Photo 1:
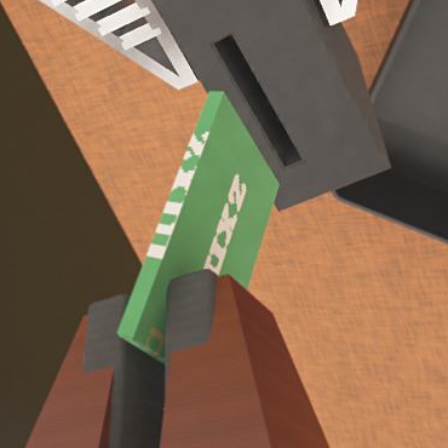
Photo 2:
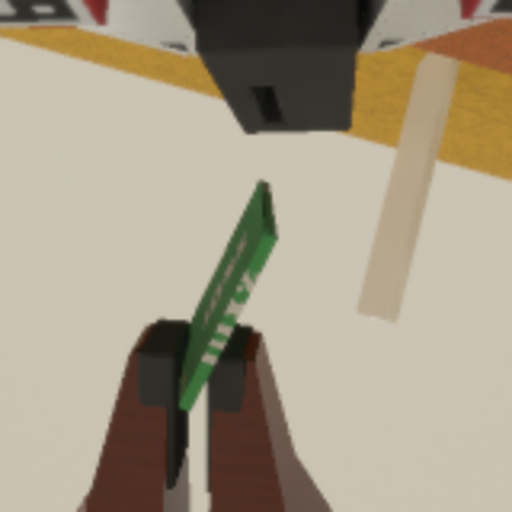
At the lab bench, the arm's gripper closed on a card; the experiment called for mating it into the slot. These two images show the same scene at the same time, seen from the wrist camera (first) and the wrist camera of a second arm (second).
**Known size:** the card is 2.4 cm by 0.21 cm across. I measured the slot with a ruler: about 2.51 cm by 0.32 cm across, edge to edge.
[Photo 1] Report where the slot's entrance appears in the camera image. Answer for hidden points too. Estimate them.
(259,104)
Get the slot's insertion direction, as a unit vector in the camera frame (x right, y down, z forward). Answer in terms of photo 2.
[-0.01, -0.98, 0.18]
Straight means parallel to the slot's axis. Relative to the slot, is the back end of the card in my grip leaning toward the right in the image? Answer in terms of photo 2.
No
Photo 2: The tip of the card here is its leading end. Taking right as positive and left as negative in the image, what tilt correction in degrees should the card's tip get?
-26°
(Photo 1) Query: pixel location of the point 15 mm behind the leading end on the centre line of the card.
(215,238)
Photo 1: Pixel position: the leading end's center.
(248,141)
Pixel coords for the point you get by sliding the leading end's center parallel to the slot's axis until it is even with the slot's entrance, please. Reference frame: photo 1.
(252,93)
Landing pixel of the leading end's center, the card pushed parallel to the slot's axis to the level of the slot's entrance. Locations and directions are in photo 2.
(267,104)
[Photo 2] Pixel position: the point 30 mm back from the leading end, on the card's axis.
(193,357)
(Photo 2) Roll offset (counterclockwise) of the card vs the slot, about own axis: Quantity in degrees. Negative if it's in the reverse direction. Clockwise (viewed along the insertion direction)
-14
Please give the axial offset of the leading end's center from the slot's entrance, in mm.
16.6 mm
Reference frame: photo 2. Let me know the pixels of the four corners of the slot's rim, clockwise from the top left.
(250,87), (271,86), (283,124), (266,124)
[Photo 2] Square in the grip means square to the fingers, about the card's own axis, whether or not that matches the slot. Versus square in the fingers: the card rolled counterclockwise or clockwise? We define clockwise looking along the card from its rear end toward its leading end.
Clockwise
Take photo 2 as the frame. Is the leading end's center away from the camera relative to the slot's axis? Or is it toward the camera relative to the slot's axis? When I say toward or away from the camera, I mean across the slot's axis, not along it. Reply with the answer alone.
Toward
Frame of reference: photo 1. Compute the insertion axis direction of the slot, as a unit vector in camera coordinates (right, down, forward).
[0.16, -0.49, 0.86]
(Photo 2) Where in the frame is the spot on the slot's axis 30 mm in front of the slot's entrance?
(270,291)
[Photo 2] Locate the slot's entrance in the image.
(268,107)
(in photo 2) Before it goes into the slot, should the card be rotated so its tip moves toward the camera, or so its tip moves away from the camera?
It should be rotated so its tip moves away from the camera.
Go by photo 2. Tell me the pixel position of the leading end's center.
(268,205)
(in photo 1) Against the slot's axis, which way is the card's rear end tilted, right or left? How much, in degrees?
Left, 12°
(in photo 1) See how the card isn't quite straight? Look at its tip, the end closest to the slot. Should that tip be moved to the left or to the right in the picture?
Left
